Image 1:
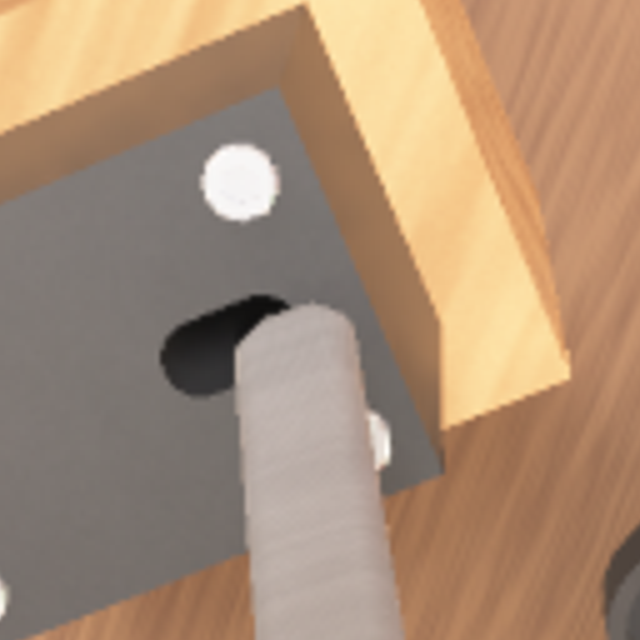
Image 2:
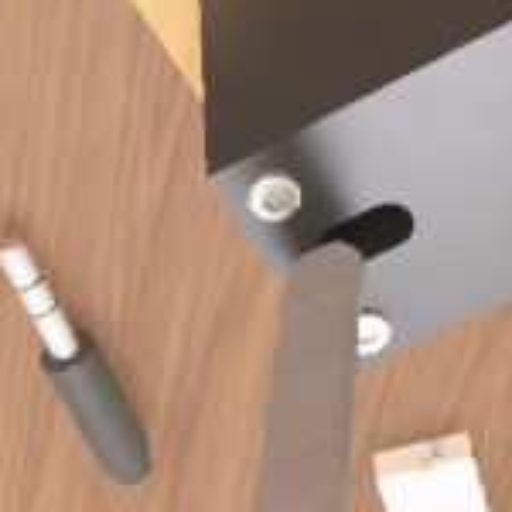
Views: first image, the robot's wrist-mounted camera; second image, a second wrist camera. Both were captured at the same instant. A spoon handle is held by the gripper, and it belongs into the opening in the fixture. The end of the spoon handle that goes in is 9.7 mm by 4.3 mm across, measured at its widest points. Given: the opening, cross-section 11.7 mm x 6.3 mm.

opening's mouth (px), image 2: (366, 236)
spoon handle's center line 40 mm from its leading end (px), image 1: (323, 587)
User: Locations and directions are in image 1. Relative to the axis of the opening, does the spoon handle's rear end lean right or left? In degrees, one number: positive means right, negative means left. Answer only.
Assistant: 6
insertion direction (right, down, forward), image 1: [0.02, -0.38, 0.92]
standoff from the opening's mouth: 0.4 mm
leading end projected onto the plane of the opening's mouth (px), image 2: (324, 254)
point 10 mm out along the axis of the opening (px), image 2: (374, 289)
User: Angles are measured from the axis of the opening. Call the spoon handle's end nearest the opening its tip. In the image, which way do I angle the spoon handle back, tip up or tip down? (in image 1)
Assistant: Tip down
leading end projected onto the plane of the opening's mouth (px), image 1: (292, 323)
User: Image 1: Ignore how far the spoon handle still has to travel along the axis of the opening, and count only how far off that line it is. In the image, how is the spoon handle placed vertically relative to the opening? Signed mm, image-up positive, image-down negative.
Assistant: +1.8 mm
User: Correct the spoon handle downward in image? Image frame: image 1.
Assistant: Yes
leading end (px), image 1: (292, 325)
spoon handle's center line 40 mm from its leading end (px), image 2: (306, 438)
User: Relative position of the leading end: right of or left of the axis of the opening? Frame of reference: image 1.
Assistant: right
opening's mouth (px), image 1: (230, 346)
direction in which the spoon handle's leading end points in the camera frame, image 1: [-0.08, -0.56, 0.83]
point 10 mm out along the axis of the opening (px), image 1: (221, 379)
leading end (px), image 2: (325, 256)
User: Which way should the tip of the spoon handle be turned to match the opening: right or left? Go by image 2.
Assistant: Left
